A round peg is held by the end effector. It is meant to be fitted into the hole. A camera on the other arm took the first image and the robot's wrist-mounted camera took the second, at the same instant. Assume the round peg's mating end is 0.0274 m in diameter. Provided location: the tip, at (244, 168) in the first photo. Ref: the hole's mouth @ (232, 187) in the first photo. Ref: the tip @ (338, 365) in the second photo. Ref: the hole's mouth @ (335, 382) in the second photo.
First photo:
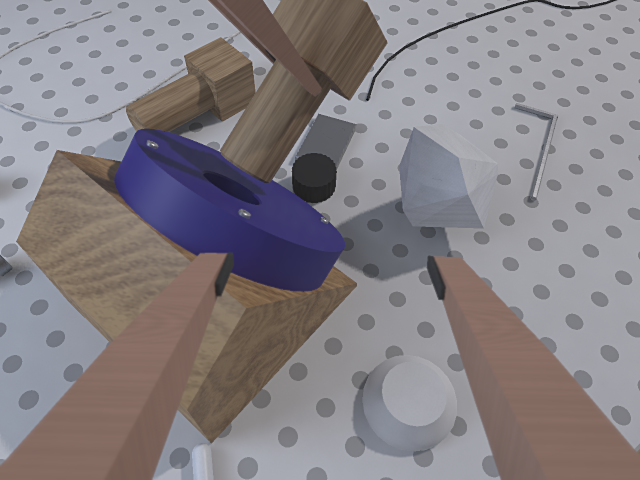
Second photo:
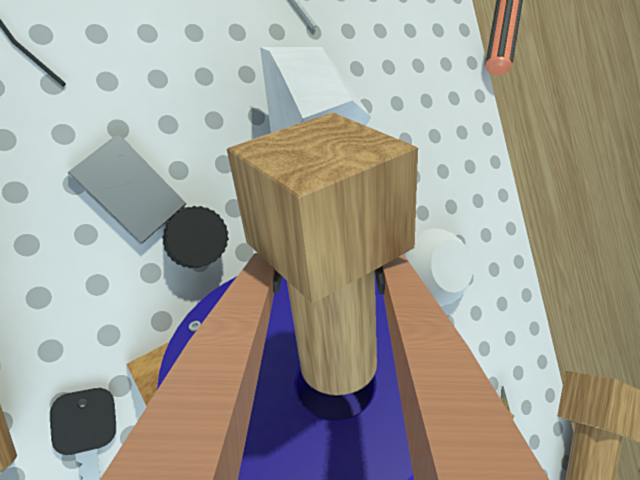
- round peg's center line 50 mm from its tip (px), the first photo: (302, 75)
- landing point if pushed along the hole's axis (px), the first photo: (233, 188)

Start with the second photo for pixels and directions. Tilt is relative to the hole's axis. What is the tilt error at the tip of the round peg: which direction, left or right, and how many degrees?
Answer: Right, 3°

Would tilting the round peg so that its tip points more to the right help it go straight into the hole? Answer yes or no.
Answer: no
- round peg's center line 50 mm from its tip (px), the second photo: (328, 255)
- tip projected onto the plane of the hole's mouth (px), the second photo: (339, 382)
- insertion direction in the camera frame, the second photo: [0.03, 0.76, 0.65]
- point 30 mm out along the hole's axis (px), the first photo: (262, 131)

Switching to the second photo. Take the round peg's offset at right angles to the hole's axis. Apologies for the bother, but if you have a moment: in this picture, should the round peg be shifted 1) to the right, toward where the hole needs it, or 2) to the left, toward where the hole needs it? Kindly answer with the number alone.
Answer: 2

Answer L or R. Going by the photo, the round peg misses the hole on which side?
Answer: R

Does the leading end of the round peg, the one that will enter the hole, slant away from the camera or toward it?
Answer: toward

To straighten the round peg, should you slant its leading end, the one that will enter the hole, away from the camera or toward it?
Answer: away
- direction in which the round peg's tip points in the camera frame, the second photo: [0.08, 0.81, 0.57]
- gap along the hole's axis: 11 mm
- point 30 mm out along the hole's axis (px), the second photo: (334, 331)
